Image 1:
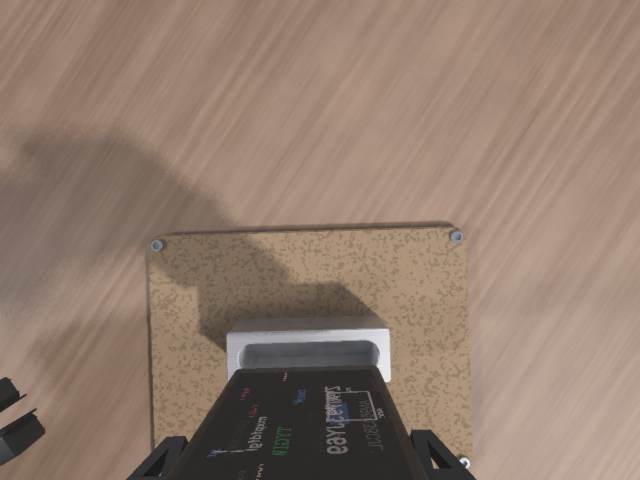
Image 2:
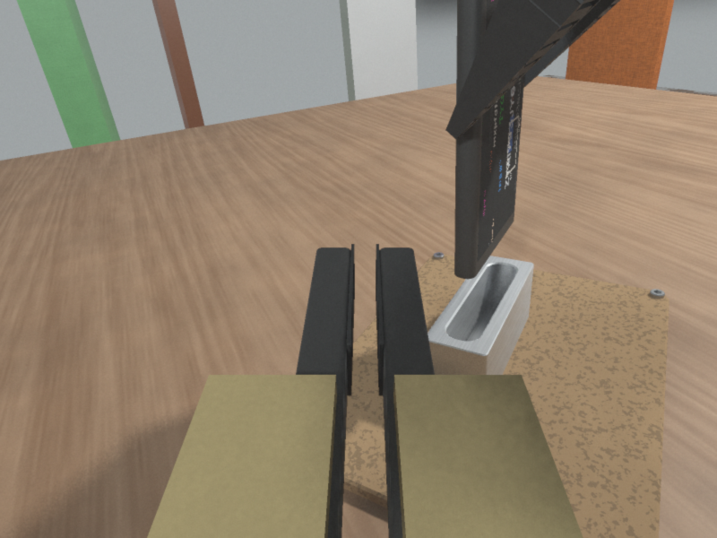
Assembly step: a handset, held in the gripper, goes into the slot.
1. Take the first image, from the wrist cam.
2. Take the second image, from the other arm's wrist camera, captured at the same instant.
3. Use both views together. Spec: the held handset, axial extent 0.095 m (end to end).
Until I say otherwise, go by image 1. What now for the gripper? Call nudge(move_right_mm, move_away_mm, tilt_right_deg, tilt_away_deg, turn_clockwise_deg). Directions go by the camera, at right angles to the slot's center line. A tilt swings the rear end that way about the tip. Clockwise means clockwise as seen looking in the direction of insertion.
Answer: nudge(0.0, 0.0, 0, 0, 0)
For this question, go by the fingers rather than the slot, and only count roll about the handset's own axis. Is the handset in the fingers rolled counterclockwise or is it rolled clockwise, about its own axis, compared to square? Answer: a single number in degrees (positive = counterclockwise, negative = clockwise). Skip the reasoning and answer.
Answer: 0.0
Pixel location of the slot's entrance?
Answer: (308, 357)
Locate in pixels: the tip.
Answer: (306, 376)
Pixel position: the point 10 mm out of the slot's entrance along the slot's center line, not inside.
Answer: (307, 365)
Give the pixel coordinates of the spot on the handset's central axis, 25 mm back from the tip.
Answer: (303, 405)
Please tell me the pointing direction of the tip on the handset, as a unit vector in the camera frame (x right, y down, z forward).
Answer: [0.00, 0.00, 1.00]
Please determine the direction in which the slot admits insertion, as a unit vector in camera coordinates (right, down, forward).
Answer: [0.00, 0.00, 1.00]
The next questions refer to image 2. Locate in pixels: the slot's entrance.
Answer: (484, 296)
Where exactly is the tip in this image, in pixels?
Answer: (486, 244)
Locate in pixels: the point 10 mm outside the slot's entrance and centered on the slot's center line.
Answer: (485, 275)
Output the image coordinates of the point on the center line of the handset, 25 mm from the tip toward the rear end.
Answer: (489, 182)
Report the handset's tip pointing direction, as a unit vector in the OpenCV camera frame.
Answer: [0.08, 0.87, 0.49]
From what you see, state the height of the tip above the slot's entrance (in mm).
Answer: 24
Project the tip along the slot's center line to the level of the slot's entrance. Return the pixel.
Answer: (484, 296)
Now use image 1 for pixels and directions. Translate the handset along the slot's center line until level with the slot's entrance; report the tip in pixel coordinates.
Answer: (308, 357)
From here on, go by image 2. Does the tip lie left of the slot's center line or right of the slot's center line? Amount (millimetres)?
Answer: 0 mm
